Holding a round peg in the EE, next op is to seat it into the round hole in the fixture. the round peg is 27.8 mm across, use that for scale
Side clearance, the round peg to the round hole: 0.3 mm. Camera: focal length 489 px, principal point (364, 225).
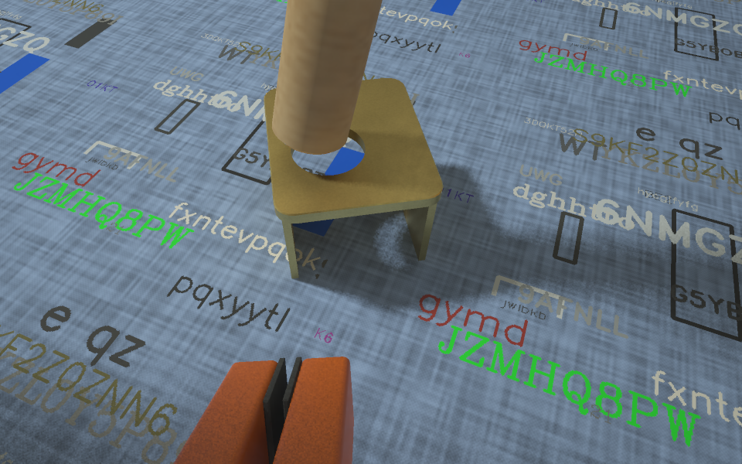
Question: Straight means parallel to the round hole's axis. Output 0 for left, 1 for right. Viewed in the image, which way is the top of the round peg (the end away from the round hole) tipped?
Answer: 1

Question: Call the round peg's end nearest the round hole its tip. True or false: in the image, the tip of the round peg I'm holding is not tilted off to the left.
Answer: False

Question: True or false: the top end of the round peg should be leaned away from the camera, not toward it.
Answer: False

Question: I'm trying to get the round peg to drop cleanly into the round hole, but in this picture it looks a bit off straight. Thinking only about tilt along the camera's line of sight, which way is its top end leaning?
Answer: Away from the camera

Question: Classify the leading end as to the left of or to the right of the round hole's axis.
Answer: left

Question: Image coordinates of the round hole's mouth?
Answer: (328, 148)

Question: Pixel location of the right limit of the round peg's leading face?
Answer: (340, 139)

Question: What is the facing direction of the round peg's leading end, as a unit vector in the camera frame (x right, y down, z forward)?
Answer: [-0.23, 0.71, 0.66]

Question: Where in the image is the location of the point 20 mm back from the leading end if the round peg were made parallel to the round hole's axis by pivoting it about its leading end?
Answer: (305, 89)

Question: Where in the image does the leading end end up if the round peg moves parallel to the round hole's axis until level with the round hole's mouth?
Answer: (310, 149)
